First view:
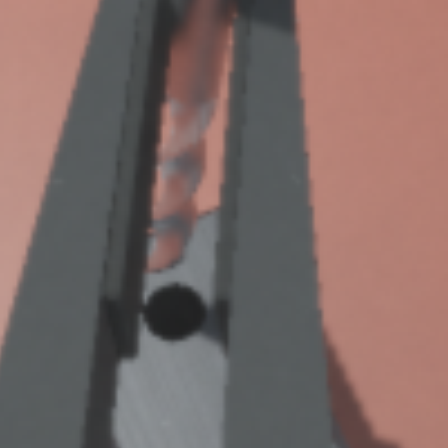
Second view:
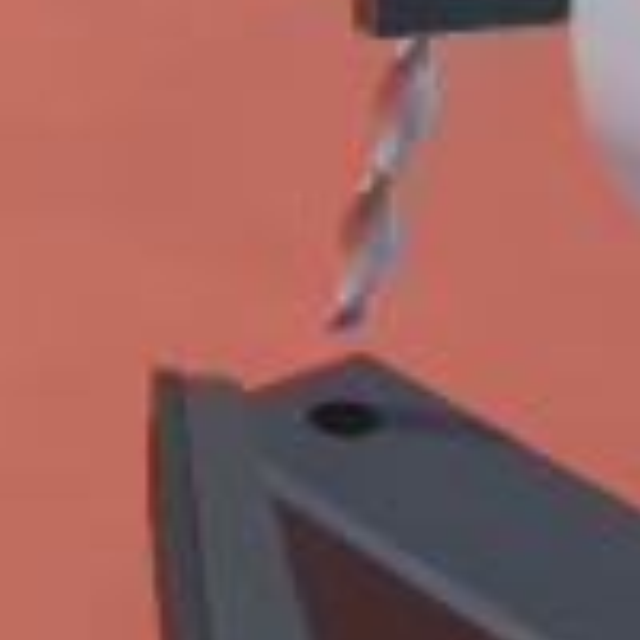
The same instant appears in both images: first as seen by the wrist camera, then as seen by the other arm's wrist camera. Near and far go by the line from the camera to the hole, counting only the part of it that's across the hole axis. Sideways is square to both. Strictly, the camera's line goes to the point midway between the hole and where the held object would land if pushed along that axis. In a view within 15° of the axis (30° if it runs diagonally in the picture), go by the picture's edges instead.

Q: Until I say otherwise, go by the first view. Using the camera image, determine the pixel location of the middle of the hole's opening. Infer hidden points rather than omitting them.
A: x=174, y=312
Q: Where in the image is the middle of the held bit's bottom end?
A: x=164, y=260
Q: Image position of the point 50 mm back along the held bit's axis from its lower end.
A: x=195, y=53
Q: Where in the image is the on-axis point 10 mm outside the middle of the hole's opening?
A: x=163, y=280
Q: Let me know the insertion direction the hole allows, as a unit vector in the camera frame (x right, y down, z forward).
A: [0.01, 0.55, 0.83]
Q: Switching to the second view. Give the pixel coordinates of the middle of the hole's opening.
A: x=346, y=418
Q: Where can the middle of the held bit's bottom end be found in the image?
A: x=343, y=322
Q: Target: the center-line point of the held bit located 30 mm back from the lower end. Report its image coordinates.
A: x=414, y=54
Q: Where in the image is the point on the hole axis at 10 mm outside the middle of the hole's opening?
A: x=350, y=333
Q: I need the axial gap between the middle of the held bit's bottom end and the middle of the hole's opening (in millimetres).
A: 10 mm
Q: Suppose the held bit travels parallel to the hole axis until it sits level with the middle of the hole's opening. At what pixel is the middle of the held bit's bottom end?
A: x=339, y=407
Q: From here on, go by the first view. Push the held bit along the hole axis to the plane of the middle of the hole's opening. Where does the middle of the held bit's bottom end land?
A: x=175, y=293
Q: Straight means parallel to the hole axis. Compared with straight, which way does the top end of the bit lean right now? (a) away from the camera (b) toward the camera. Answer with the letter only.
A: b
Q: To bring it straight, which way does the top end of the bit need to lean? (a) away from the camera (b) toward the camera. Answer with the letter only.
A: a
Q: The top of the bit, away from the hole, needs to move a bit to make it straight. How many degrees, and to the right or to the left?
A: 10° to the left
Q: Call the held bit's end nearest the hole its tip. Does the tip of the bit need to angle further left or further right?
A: Further right
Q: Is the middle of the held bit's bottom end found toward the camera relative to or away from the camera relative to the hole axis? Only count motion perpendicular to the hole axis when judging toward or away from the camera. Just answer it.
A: Away
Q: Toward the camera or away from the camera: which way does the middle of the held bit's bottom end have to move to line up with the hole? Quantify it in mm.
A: Toward, 2 mm
